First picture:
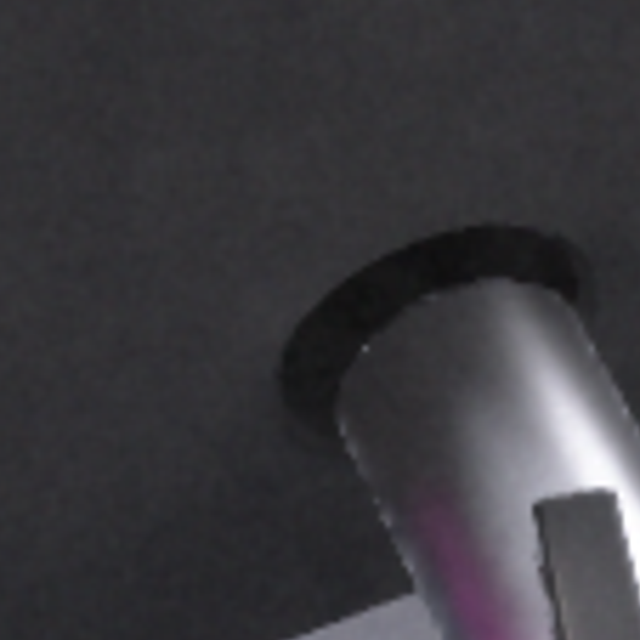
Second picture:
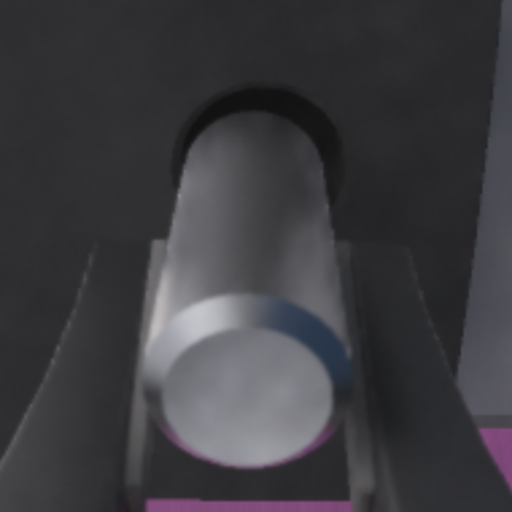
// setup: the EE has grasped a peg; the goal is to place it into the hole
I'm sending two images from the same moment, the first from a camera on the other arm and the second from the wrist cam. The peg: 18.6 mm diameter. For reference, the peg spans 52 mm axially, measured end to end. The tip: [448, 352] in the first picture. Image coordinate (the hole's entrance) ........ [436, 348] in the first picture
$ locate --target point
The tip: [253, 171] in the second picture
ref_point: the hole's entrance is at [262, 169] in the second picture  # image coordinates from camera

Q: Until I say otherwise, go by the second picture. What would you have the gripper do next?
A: It's lined up and straight, so slide it straight in.

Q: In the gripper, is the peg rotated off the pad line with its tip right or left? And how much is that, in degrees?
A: Right, 0.6 degrees

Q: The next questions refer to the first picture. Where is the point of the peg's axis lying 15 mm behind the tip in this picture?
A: [531, 513]

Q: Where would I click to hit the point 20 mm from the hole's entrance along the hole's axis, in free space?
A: [548, 564]

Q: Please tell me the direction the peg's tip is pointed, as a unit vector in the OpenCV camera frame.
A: [-0.44, -0.78, 0.45]

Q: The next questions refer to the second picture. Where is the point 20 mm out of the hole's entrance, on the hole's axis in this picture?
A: [263, 232]

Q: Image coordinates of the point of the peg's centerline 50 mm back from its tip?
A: [247, 384]

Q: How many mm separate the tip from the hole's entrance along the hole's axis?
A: 1.6 mm

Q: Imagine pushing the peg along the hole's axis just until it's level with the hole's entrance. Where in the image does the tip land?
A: [253, 167]

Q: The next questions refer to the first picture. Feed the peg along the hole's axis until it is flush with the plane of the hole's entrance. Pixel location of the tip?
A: [439, 336]

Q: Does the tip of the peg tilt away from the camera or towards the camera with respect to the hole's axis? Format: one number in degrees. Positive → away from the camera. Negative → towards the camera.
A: 0.4

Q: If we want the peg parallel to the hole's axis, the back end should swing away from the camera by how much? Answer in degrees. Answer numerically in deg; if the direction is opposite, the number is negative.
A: 0.4

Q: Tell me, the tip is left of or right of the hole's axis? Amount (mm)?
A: Right, 0.6 mm

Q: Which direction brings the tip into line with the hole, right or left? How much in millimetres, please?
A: Left, 0.6 mm
